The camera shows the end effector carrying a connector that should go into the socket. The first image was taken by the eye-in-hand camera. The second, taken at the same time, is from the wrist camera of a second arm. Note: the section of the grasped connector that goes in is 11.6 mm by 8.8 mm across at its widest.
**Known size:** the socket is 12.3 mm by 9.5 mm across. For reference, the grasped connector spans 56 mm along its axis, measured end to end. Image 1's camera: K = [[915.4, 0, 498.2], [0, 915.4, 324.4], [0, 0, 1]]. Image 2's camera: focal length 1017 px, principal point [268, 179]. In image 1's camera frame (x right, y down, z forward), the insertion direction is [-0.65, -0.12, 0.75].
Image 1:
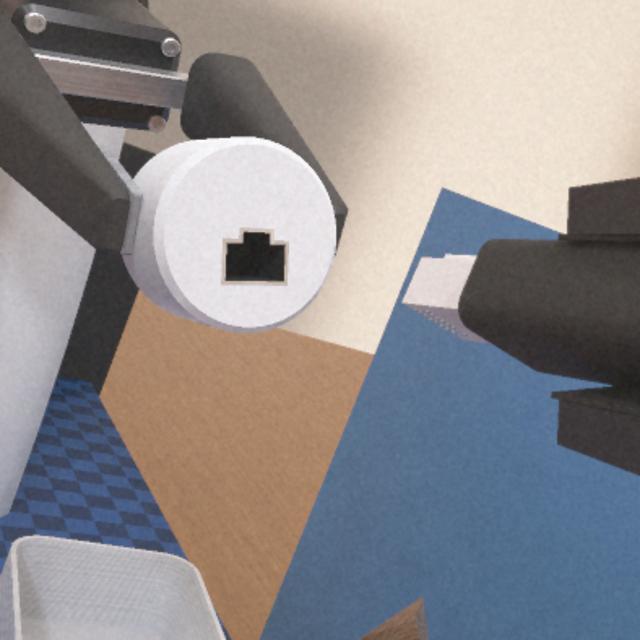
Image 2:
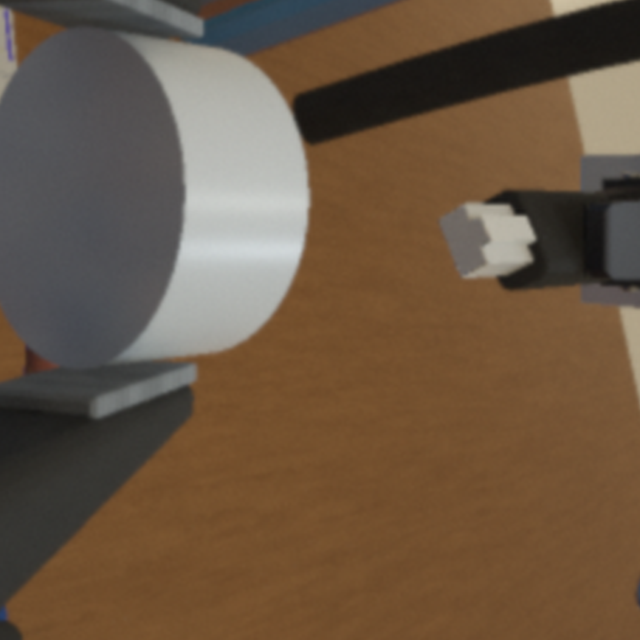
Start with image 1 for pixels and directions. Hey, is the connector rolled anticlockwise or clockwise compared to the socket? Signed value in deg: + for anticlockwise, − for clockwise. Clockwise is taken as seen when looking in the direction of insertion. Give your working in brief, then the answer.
Across its leading end, its midline runs from [428, 329] to [454, 270]
Matched to the socket, that would run from [440, 332] to [442, 266]
So it's rolled about 26° clockwise
So: -26
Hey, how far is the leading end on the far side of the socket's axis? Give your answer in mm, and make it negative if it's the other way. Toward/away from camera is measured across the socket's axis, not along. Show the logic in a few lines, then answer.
Image 1: leading end at [441, 299], socket at [255, 262]
Image 2: leading end at [462, 241], socket at [174, 195]
Let g be the gap along the axis, d the offset away from image 1's camera, and s the offset downward in image 1
s ≈ 1.0 mm
In image 1 it looks 24.5 mm out along the axis: 0.44 g + 0.9 d - 0.01 s = 24.5
In image 2 it looks 51.1 mm out along the axis: 0.75 g - 0.09 d - 0.66 s = 51.1
Solving: g = 68.3 mm, d = -6.1 mm
So: -6.1
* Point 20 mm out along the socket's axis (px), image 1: [306, 270]
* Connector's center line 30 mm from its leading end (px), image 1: [609, 316]
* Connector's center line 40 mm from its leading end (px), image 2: [574, 238]
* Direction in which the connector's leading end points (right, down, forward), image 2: [-0.71, -0.03, -0.70]
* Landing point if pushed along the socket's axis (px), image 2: [172, 247]
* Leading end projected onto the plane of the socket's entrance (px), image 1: [223, 262]
